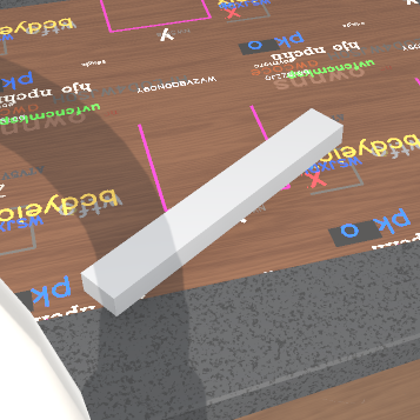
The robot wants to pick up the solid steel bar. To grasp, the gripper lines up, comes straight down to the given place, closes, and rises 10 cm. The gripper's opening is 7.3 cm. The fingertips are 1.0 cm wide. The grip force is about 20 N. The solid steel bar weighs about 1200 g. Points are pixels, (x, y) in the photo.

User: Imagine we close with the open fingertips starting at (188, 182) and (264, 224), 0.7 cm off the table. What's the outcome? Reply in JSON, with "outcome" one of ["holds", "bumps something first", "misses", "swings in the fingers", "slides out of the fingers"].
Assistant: {"outcome": "holds"}
